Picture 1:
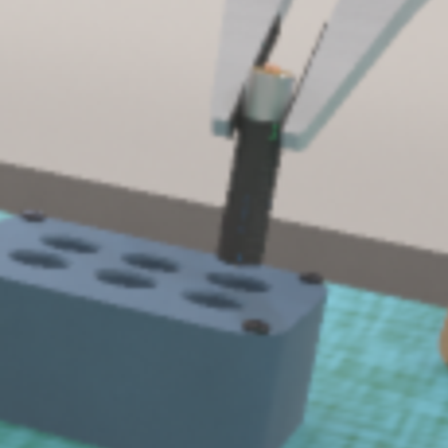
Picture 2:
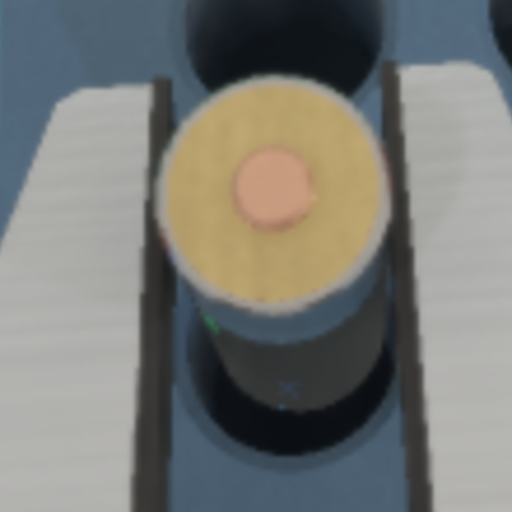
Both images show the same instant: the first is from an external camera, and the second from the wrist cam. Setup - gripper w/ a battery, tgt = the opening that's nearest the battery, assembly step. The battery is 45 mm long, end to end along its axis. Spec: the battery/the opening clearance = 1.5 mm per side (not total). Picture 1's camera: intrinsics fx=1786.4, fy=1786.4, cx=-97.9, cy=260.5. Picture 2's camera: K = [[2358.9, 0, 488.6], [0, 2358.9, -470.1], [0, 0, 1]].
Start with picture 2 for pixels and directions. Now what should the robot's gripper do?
It's lined up and straight, so push it straight in.
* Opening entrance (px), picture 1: [238, 282]
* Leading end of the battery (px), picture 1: [238, 261]
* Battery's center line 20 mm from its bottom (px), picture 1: [253, 176]
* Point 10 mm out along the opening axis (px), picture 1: [245, 239]
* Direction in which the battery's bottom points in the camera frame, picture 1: [-0.12, 0.96, 0.25]
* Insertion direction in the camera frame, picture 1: [-0.13, 0.96, 0.25]
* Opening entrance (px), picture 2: [292, 341]
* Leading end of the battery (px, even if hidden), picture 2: [300, 320]
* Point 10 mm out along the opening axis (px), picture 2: [286, 320]
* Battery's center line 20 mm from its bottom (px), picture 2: [290, 271]
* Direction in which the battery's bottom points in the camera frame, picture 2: [-0.04, 0.43, 0.90]
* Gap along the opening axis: 4.8 mm
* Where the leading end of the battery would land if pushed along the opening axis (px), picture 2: [302, 330]
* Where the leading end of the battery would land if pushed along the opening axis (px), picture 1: [234, 281]

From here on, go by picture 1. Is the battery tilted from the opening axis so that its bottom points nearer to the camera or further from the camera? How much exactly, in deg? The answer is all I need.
0 deg

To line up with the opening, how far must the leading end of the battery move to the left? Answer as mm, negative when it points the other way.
-0.8
